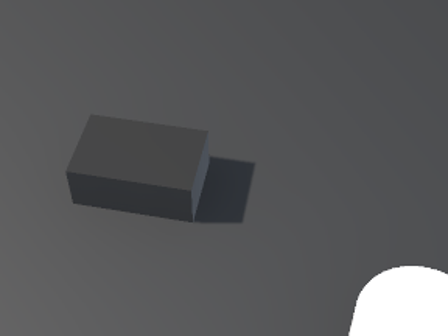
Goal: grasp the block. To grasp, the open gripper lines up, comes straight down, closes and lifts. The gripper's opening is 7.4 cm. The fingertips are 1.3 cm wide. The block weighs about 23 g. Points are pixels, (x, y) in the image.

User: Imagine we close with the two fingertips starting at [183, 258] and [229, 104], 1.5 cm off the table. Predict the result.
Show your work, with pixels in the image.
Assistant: Way in: clear.
The fingers overlap it by 0.4 cm from their tips.
Width at the pads: 2.8 cm
Once gripped, the pads press on it head-on.
Weight: about 23 g
Center of mass: [140, 167], 2.3 cm horizontally from the middle of where it's gripped
The pads can hold that.
Answer: It's held firmly, and lifts cleanly.
